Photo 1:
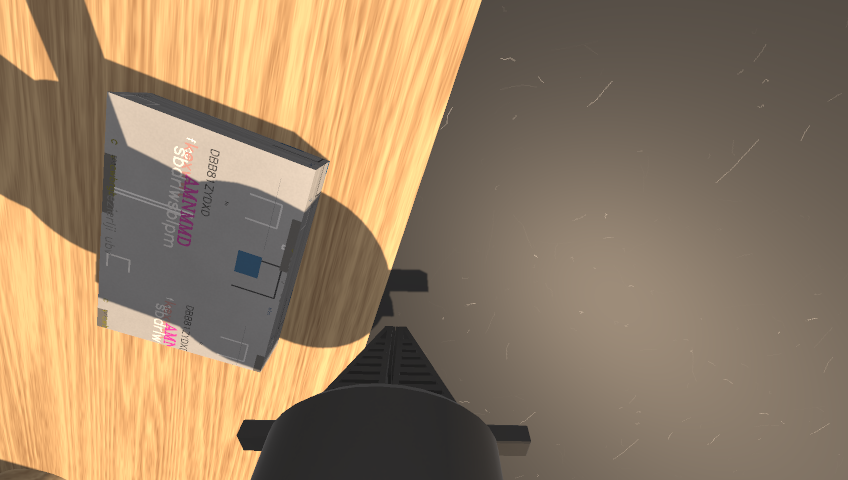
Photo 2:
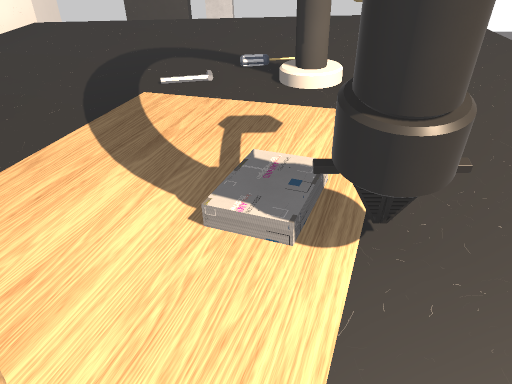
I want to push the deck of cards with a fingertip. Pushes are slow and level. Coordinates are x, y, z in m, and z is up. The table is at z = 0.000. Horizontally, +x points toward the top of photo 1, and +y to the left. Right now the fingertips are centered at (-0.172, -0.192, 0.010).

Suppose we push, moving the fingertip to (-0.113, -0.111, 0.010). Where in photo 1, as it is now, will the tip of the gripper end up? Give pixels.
(178, 206)

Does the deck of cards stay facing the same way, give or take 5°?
No.
